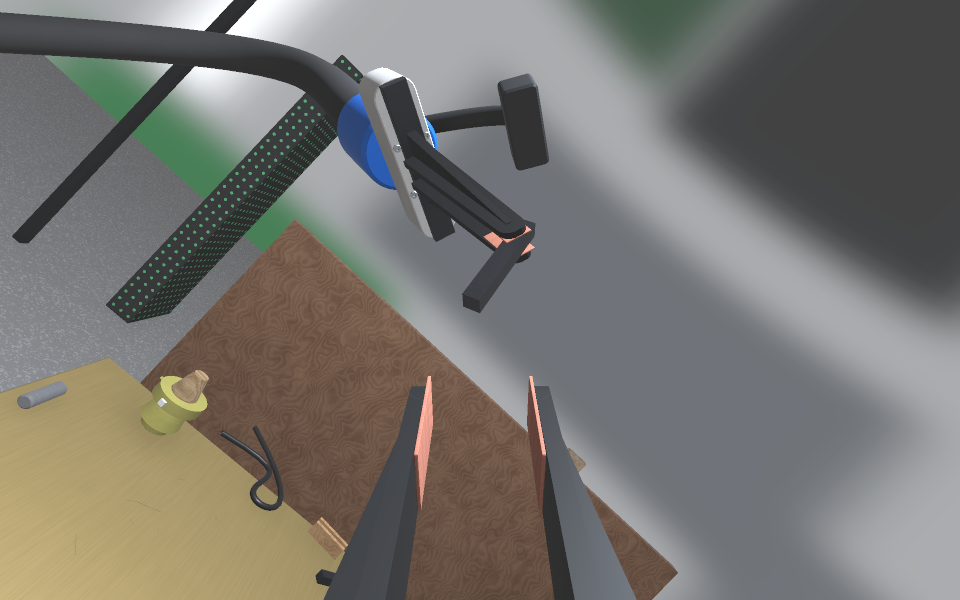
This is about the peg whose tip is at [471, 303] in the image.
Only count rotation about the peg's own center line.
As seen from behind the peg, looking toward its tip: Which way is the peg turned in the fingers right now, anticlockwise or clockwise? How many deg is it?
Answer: 14 deg anticlockwise

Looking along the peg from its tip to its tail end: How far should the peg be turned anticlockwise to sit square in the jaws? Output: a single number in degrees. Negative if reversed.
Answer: 14

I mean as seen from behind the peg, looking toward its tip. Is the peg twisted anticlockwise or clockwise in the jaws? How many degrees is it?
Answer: 14 deg anticlockwise
